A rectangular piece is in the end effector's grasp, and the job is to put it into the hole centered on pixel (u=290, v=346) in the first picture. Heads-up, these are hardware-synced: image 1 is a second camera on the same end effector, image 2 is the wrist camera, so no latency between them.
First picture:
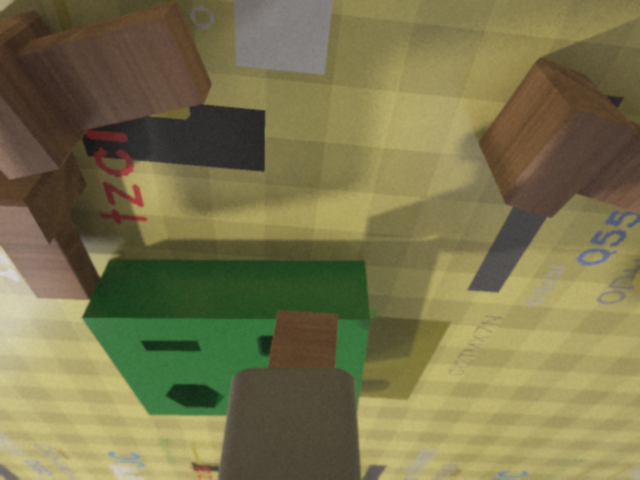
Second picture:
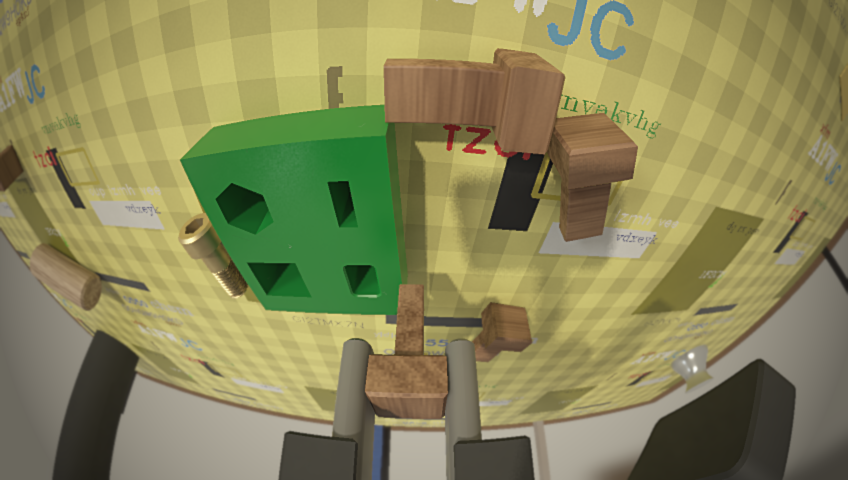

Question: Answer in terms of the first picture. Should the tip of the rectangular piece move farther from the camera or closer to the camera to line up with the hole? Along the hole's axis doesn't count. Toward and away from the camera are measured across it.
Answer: farther
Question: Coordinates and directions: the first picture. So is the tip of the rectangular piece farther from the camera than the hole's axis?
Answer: no
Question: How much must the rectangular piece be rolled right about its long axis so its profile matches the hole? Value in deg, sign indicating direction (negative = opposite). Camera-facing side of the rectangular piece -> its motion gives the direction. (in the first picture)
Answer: -0.8
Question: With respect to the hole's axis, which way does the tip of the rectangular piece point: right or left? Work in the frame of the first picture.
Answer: right
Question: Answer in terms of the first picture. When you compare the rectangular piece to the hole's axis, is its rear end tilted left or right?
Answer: left
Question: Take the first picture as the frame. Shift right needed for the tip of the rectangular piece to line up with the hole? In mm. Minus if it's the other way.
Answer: -5
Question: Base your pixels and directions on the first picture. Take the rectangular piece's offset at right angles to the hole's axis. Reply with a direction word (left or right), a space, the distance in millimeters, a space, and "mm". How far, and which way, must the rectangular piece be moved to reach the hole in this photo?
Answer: left 5 mm
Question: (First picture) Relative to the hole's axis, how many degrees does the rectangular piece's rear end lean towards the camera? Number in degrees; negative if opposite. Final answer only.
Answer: -0.6
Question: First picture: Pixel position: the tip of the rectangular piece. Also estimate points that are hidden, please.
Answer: (307, 321)
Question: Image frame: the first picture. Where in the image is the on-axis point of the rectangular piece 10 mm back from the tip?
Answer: (303, 356)
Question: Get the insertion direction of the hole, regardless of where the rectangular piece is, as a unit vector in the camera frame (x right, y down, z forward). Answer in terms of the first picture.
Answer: [0.01, -0.72, 0.70]
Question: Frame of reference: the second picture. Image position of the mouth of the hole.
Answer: (362, 282)
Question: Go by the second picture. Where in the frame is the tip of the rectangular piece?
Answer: (412, 298)
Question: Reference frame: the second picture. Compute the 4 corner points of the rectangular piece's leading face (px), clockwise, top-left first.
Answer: (399, 284), (423, 284), (424, 310), (402, 310)
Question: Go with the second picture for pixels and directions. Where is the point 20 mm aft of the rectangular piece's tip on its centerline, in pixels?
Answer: (410, 346)
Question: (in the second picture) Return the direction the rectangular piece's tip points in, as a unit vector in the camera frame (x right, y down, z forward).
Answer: [0.01, -0.66, 0.76]
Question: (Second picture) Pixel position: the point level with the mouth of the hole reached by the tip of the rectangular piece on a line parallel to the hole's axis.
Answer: (412, 291)
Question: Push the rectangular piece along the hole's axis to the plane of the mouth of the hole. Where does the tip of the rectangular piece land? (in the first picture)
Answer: (308, 311)
